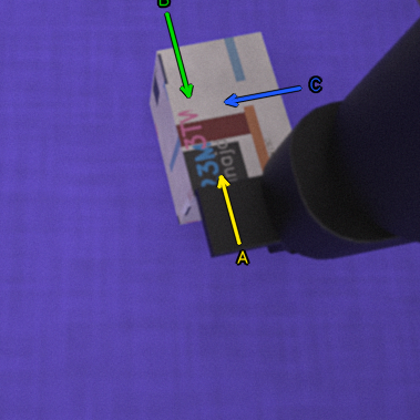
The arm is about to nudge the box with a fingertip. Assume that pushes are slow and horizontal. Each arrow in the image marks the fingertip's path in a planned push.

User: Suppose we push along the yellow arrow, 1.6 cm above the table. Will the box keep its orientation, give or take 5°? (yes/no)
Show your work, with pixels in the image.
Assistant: The push goes from [239, 243] to [221, 177].
In the image, it goes mostly up.
The center of mass is at [217, 134]. Projected to the push's height, it's at [214, 140].
The push's line passes through the center of mass.
Pushing up, through the center of mass, slides it with almost no turn.
Answer: yes
